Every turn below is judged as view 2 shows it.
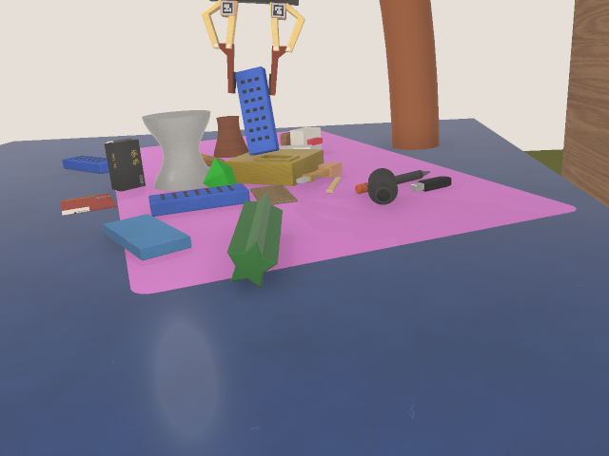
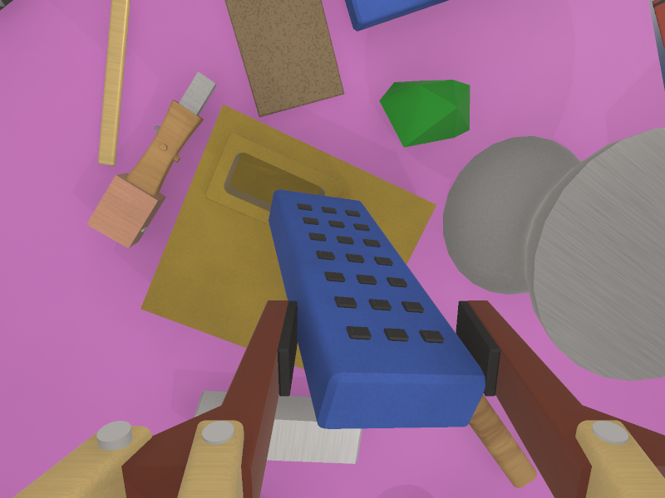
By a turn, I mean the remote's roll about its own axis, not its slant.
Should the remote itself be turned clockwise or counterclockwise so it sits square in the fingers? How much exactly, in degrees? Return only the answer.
Counterclockwise, 13 deg
